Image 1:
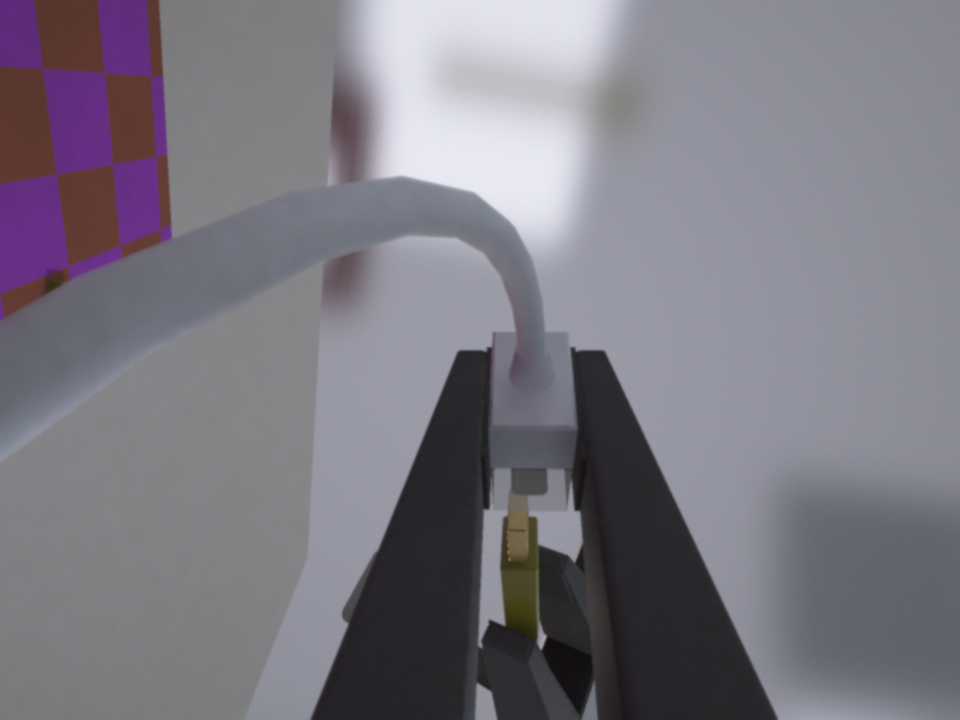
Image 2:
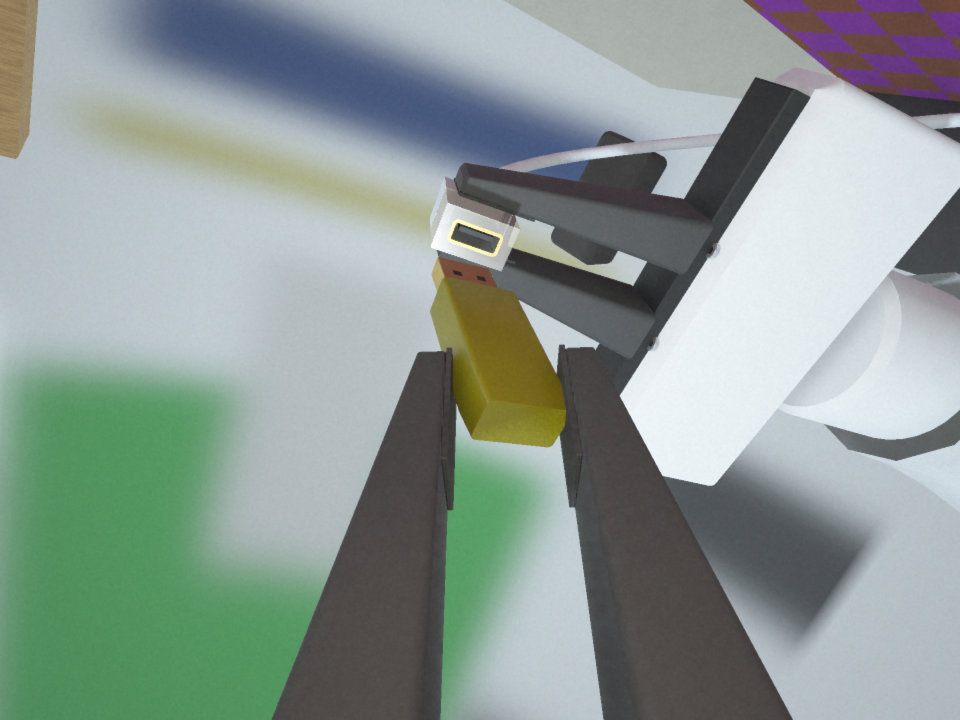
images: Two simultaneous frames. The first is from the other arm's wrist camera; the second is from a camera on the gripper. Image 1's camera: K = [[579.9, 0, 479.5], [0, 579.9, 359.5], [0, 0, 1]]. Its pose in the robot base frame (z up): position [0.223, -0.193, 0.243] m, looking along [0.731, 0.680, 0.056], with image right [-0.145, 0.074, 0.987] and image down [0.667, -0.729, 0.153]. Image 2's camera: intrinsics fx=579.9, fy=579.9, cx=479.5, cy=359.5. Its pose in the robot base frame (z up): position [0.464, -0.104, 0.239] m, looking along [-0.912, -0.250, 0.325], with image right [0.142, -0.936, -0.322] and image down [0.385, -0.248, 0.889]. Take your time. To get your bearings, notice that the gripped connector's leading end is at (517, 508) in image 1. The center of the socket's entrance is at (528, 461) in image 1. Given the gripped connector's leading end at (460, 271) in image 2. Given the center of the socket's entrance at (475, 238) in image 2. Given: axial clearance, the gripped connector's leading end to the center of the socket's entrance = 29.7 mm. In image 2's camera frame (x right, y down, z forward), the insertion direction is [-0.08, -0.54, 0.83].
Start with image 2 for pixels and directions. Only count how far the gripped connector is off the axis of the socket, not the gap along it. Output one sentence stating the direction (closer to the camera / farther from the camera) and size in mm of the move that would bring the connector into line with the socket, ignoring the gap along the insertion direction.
Move it 5.0 mm farther from the camera.

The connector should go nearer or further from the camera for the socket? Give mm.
Further, 5.0 mm.

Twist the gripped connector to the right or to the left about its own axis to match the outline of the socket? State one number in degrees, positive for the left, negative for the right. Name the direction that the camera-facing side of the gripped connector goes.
-1

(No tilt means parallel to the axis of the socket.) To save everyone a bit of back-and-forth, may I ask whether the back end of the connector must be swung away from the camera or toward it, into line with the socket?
Toward

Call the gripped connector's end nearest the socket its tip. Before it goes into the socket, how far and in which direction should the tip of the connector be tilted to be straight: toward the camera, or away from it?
7° away from the camera

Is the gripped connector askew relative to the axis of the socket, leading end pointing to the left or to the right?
left

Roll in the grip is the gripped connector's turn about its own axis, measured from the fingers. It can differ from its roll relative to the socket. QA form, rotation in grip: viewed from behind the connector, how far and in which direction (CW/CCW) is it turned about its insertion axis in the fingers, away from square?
23° CW

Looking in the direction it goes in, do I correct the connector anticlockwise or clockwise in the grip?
anticlockwise
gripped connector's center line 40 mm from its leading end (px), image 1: (522, 604)
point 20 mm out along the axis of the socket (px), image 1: (527, 514)
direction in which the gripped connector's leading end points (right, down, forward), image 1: [-0.07, -0.80, -0.59]
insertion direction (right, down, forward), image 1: [-0.04, -0.68, -0.73]
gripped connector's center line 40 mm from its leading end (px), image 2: (509, 394)
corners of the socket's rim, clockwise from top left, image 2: (456, 222), (500, 237), (493, 254), (450, 238)
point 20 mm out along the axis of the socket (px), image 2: (481, 270)
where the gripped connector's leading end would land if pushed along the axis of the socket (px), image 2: (454, 223)
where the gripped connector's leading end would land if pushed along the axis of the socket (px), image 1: (518, 432)

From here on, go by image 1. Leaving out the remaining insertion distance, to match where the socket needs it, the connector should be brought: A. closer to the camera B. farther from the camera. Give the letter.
A

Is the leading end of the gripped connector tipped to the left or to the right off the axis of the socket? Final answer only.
left

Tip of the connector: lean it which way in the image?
Right
